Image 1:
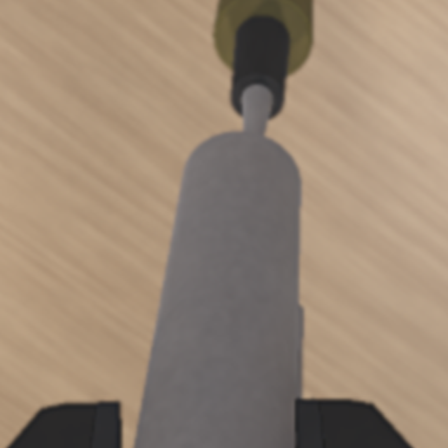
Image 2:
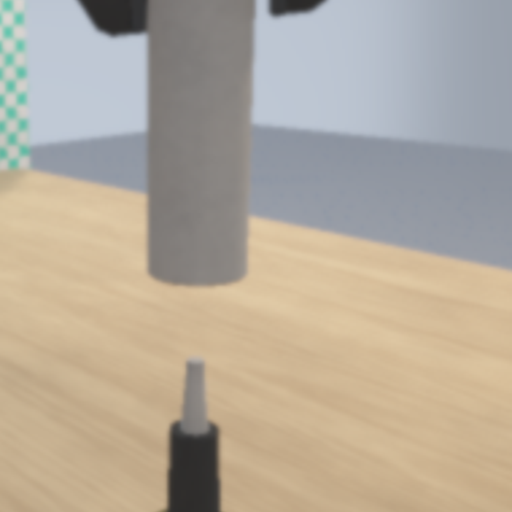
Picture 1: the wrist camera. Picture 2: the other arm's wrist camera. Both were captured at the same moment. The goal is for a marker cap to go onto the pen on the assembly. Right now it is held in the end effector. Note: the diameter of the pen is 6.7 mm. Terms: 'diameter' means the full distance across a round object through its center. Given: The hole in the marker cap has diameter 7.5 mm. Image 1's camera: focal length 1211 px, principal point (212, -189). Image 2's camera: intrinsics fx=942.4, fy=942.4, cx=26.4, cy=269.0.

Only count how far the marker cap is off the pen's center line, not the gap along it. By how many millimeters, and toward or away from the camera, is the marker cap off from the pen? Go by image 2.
4 mm toward the camera.
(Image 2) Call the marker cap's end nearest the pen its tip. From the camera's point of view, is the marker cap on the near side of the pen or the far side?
The near side.
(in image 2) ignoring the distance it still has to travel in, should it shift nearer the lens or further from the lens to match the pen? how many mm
further from the lens, 4 mm
